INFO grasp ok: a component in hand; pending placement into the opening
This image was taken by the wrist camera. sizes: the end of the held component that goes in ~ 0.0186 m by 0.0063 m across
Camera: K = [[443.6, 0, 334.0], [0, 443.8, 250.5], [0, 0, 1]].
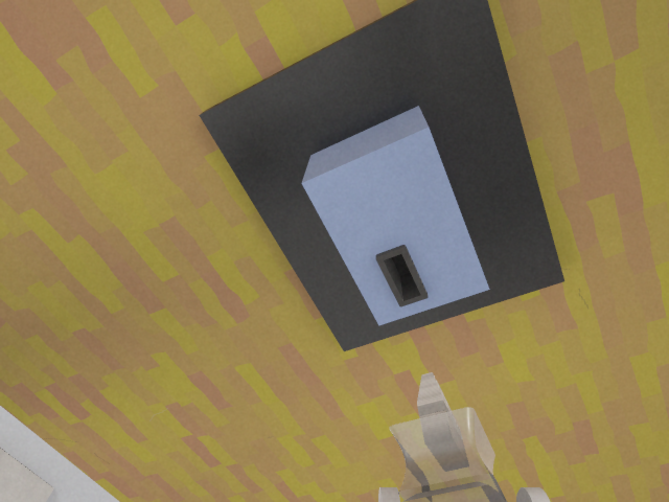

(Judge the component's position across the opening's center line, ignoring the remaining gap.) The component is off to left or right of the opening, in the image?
Right
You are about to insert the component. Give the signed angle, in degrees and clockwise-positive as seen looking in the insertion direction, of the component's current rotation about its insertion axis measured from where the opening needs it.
+2°
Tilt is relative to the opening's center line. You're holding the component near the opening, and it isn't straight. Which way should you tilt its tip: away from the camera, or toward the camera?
away
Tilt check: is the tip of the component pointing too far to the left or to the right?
left
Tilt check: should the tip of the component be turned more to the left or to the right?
right
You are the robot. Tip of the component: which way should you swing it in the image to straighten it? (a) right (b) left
a
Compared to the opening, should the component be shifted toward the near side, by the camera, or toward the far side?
Toward the near side, 4.1 mm.
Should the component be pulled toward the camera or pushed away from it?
pulled
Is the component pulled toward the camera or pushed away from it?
pushed
